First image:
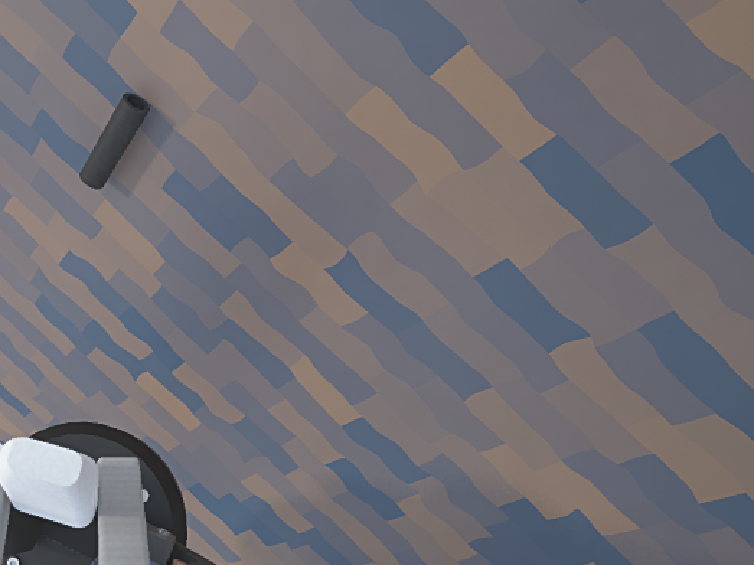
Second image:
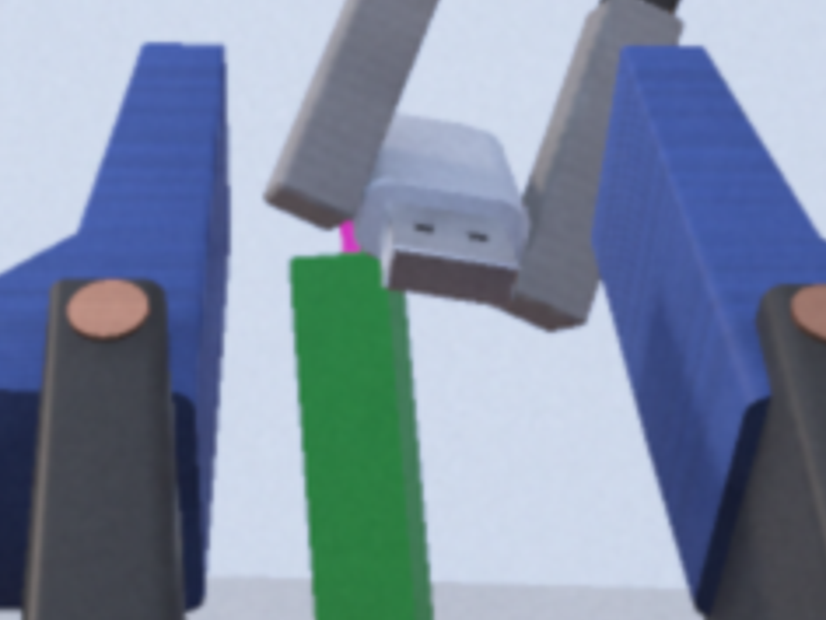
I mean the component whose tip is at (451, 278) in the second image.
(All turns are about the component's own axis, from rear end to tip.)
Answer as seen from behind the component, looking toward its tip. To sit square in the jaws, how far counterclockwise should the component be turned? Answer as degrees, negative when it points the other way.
16
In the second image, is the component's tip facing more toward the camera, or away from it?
toward
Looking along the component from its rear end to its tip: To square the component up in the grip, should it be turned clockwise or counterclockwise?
counterclockwise
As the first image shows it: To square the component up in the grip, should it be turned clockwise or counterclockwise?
counterclockwise
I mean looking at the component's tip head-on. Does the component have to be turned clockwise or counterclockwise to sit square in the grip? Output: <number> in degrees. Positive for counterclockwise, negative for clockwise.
-16
